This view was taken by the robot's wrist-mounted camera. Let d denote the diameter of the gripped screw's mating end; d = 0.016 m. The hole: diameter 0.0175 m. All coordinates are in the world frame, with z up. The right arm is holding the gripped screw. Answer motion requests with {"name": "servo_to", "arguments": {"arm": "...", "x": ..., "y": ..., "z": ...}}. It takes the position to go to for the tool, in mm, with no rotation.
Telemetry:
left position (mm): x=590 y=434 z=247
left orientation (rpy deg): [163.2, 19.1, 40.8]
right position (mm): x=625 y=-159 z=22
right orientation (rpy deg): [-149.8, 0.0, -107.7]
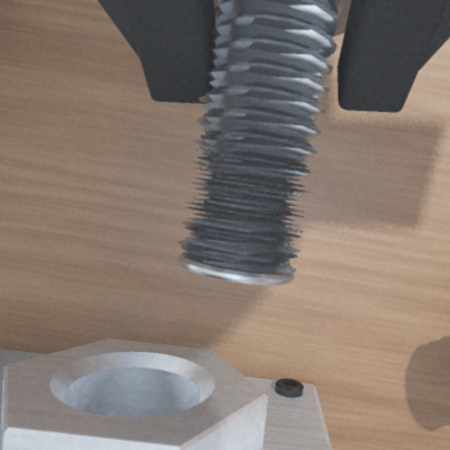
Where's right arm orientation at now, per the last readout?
[-149.8, 0.0, -107.7]
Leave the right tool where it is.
{"name": "servo_to", "arguments": {"arm": "right", "x": 625, "y": -159, "z": 22}}
